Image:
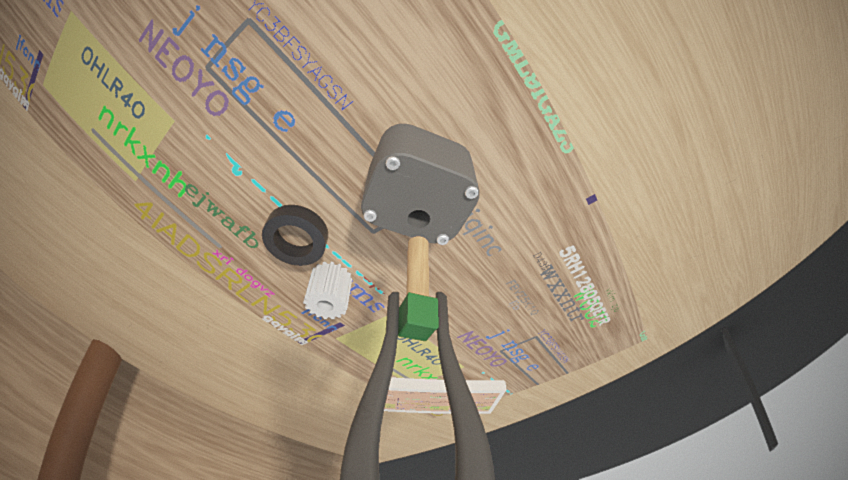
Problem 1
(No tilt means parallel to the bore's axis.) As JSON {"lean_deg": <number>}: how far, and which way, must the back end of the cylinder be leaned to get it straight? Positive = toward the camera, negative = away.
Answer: {"lean_deg": 6}
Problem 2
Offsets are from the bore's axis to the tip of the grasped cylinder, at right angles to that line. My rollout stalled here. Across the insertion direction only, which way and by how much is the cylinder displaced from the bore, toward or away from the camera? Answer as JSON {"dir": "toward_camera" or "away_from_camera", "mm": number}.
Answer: {"dir": "away_from_camera", "mm": 3}
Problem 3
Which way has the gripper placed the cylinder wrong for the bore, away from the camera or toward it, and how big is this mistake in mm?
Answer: Away from the camera, 3 mm.
